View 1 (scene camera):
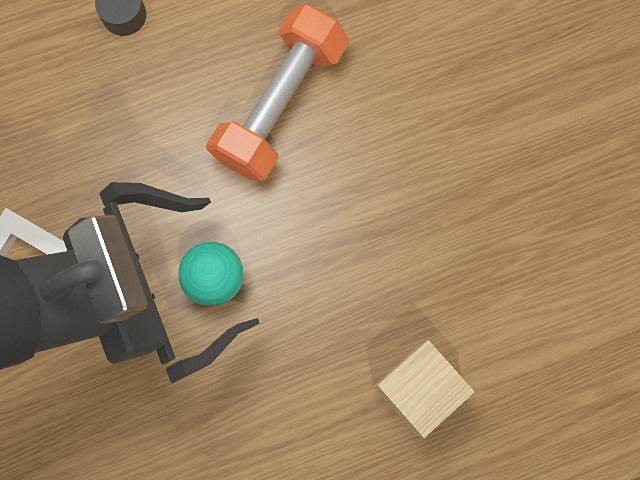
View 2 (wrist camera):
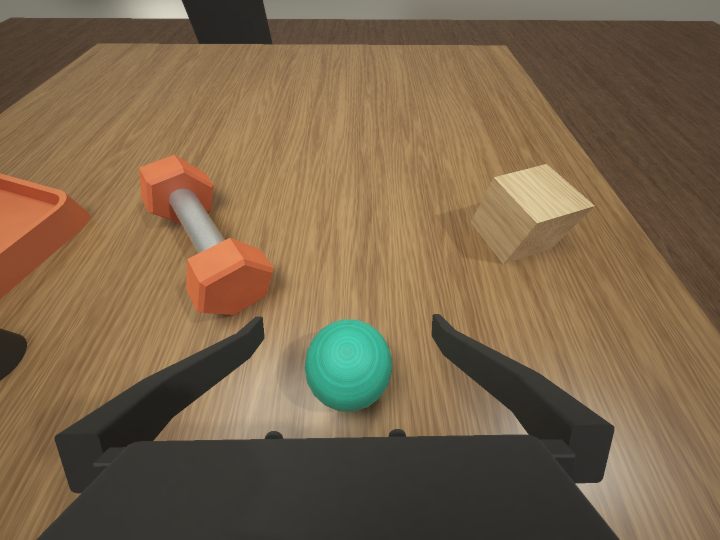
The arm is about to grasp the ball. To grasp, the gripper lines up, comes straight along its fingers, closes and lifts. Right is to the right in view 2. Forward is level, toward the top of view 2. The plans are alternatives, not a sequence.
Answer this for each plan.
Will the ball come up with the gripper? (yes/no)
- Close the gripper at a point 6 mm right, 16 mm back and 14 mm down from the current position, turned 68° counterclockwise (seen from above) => yes
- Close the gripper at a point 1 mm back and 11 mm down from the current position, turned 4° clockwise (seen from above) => yes
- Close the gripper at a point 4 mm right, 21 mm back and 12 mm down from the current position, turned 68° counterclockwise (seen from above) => yes
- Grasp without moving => no
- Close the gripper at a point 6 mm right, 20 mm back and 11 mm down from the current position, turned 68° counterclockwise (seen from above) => yes
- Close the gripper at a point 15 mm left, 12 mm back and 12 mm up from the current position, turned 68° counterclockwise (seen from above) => no
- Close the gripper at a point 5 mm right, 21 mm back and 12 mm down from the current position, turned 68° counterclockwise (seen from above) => yes
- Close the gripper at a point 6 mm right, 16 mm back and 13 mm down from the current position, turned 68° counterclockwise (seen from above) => yes
